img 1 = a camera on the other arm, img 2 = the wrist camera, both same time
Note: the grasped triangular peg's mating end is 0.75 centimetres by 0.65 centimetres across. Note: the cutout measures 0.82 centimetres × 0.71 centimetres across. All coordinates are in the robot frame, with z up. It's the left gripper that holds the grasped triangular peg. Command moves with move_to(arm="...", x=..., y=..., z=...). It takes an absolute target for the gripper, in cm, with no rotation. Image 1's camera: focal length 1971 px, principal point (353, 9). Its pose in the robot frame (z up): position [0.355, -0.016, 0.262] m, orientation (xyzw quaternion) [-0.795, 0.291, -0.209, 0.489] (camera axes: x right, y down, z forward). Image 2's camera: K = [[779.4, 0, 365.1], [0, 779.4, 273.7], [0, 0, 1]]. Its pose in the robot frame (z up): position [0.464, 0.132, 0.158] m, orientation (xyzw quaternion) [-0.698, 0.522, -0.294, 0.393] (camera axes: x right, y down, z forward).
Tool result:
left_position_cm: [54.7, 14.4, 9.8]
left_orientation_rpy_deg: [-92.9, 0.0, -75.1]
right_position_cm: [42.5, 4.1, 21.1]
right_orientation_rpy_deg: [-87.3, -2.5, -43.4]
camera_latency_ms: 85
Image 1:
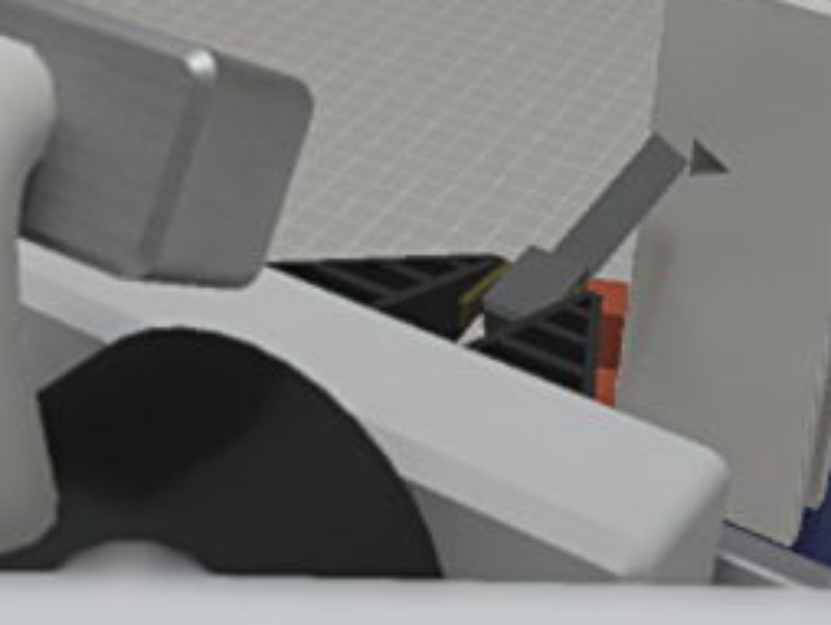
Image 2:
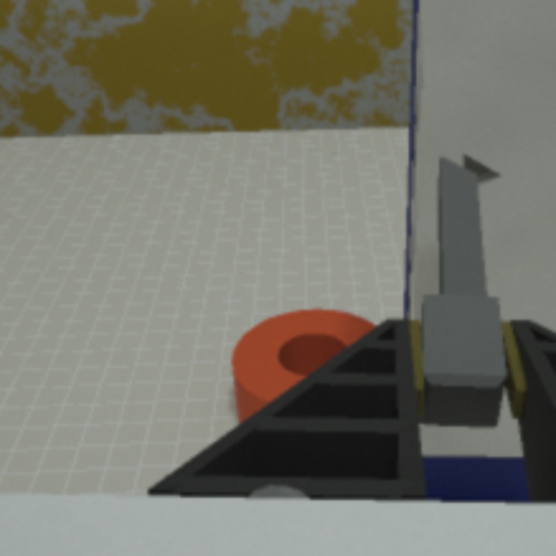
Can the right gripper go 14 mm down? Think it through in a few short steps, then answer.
Now at [42.5, 4.1, 21.1]
Move by [0.0, 0.0, -1.4]
x: 42.5 + 0.0 = 42.5
y: 4.1 + 0.0 = 4.1
z: 21.1 - 1.4 = 19.7
Final answer: move_to(arm="right", x=42.5, y=4.1, z=19.7)
